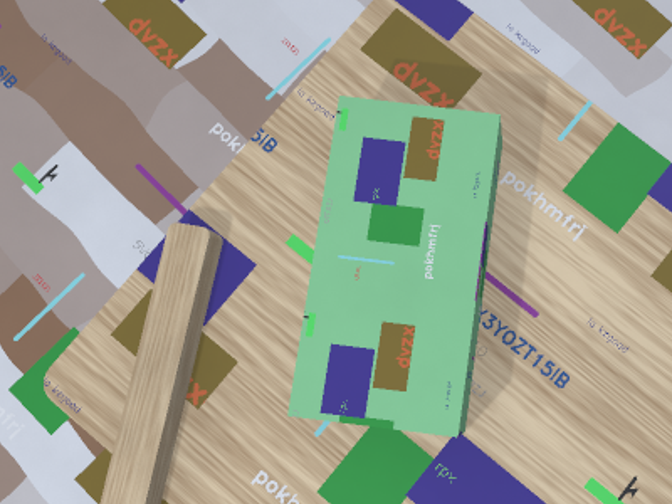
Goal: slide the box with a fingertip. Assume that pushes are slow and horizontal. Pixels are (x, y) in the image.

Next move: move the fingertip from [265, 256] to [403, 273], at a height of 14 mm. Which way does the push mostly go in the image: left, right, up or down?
right

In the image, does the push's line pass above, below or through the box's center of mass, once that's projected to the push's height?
Through it

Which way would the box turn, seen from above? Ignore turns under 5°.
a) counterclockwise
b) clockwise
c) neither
c
